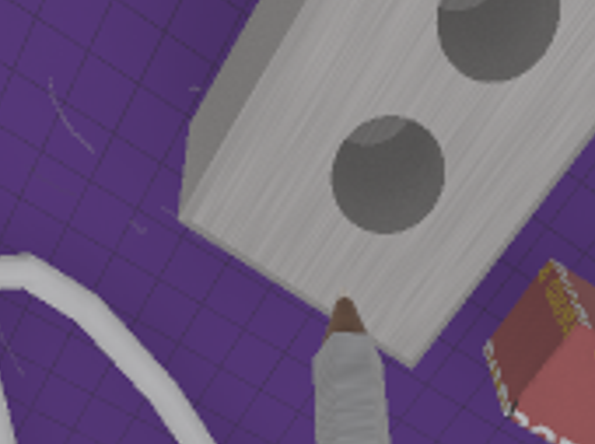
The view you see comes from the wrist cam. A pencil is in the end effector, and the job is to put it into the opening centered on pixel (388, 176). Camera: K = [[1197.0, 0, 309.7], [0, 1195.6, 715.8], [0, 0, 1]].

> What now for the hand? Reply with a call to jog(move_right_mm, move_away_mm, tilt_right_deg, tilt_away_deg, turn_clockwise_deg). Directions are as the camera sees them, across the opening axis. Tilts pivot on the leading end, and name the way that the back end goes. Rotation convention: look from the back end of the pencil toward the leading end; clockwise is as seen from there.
jog(8.6, -7.7, 2, -6, 0)
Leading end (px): [343, 290]
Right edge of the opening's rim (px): [444, 163]
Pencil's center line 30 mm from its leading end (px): [351, 424]
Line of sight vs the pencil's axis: 30°
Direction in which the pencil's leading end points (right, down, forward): [-0.02, -0.76, 0.65]
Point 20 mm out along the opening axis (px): [401, 231]
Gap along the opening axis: 16 mm
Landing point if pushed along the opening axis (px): [337, 244]
